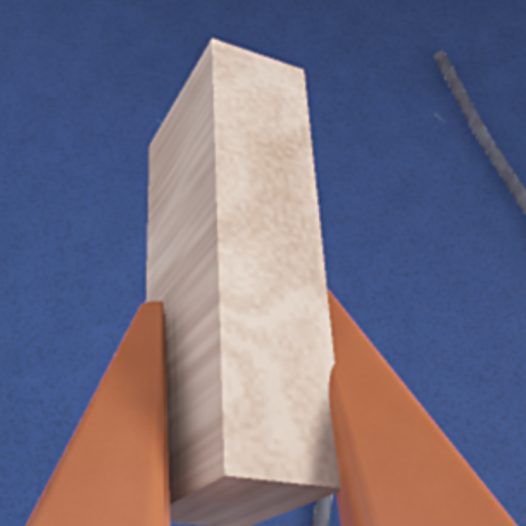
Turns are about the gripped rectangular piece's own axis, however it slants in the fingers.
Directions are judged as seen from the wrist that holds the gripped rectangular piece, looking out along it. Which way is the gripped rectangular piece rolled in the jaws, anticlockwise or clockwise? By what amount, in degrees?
Clockwise, 27°
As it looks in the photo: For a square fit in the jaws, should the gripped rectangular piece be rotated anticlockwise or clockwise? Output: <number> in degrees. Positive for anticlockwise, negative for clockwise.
27
